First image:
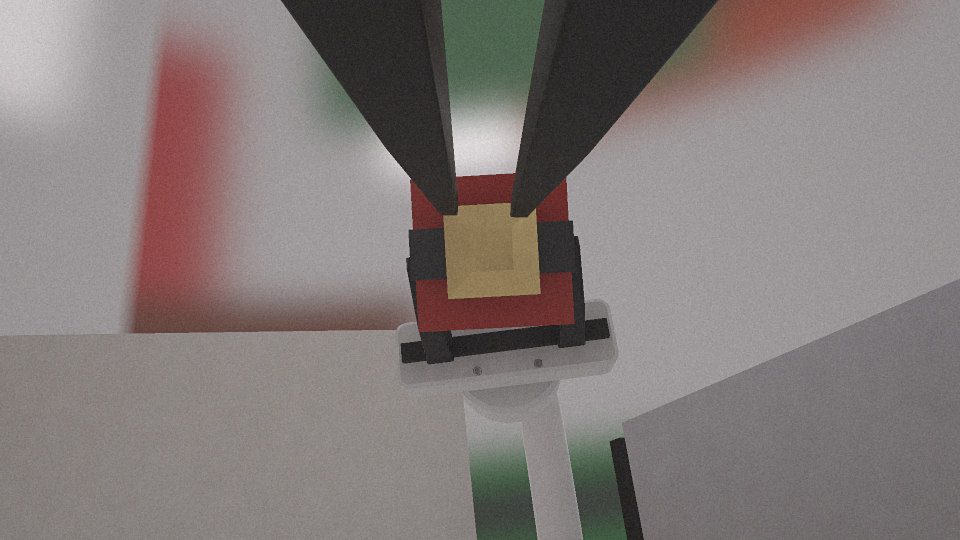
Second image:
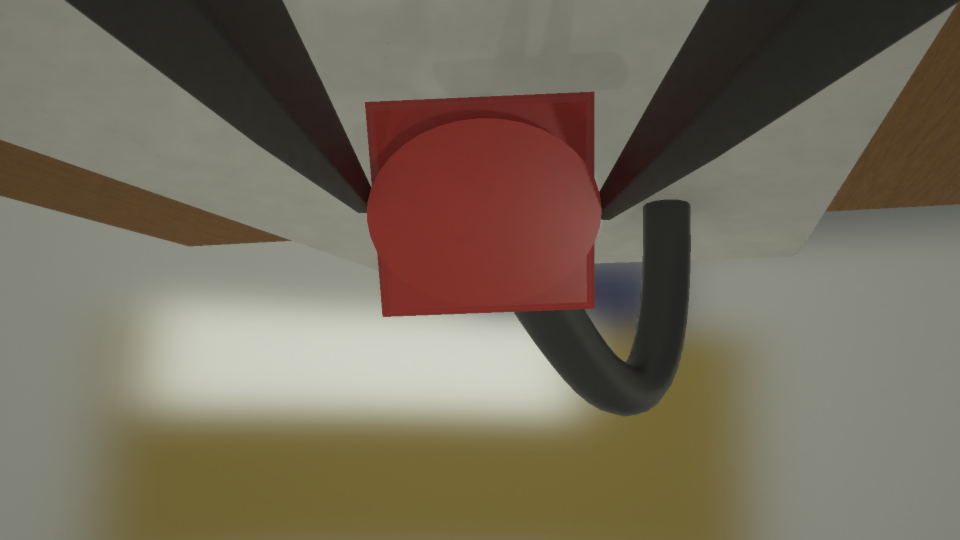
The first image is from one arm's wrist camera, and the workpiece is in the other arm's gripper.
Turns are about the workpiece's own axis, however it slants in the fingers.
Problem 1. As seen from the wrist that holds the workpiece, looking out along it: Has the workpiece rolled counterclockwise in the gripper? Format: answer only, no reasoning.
yes
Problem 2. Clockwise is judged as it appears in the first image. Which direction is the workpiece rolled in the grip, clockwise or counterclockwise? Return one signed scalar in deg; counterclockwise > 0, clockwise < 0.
-4.1
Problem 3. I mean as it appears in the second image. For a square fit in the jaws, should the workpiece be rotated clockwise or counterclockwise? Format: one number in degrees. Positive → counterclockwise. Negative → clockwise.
-4.1
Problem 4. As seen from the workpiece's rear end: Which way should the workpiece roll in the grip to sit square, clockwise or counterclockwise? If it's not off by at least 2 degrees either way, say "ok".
clockwise
